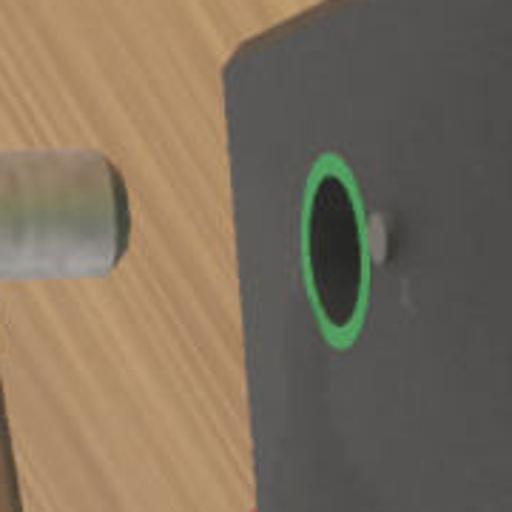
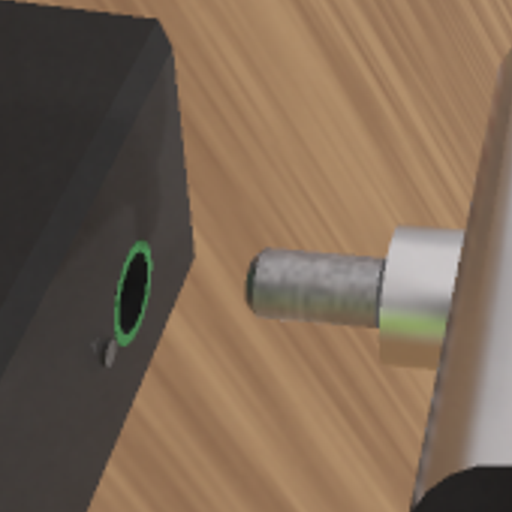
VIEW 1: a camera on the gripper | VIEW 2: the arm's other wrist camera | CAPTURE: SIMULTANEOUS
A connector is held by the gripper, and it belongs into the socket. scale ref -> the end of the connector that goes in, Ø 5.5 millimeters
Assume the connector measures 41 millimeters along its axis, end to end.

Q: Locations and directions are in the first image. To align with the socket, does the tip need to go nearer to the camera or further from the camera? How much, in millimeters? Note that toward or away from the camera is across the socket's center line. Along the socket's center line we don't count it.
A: 4.5 mm nearer

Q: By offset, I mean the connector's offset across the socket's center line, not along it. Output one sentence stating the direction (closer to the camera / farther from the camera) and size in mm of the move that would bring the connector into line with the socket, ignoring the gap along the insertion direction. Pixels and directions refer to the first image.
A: Move it 4.5 mm closer to the camera.

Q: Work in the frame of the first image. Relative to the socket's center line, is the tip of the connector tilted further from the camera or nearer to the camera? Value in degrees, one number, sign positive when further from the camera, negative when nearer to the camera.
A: -1

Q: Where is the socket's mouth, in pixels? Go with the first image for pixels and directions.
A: (335, 250)

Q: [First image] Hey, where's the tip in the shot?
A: (118, 211)

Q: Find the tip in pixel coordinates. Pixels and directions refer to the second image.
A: (251, 281)

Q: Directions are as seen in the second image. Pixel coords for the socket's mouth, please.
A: (132, 292)

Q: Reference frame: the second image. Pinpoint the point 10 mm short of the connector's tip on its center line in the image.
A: (379, 292)

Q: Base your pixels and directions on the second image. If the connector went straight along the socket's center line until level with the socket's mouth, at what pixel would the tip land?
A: (154, 269)

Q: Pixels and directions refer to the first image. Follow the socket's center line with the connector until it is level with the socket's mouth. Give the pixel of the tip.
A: (296, 211)
